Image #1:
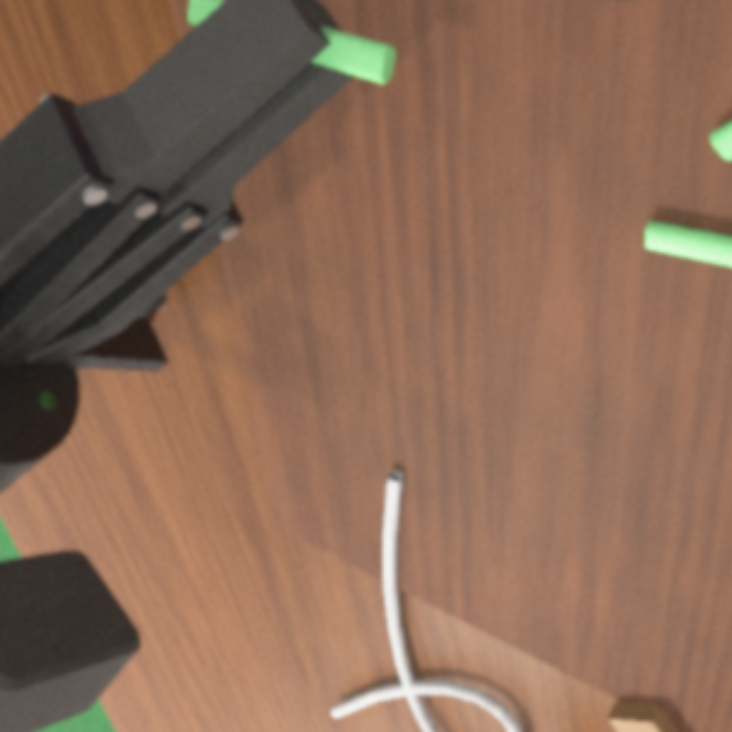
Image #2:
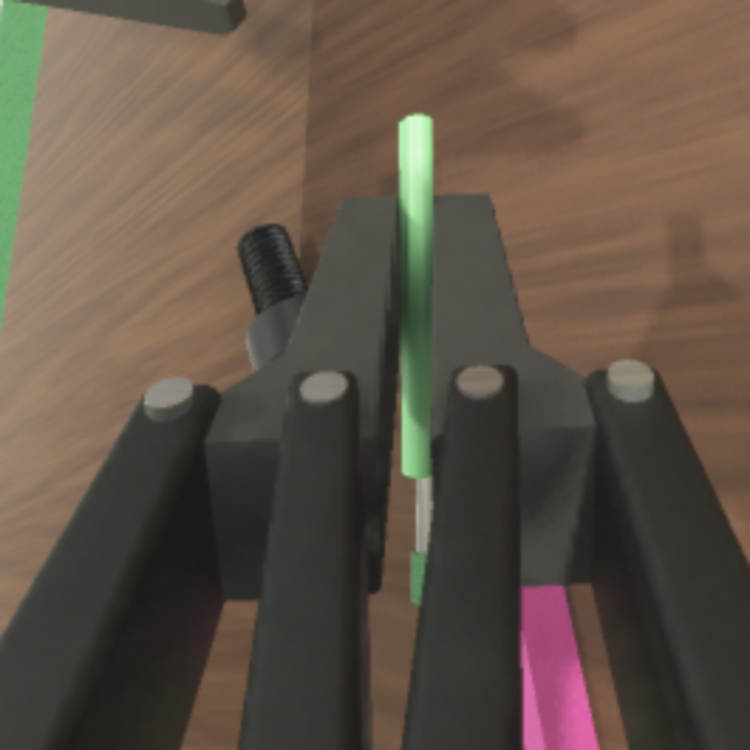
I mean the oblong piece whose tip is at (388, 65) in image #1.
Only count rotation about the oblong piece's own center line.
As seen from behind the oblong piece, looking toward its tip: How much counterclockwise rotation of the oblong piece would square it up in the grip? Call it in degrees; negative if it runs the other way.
+18.2

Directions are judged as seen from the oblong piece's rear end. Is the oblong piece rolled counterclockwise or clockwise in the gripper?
clockwise
